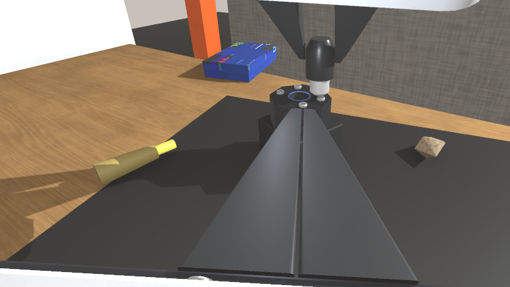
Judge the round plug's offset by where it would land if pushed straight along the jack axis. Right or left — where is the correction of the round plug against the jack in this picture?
Left

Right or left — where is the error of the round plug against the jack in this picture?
Right

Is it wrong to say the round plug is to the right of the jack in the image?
No
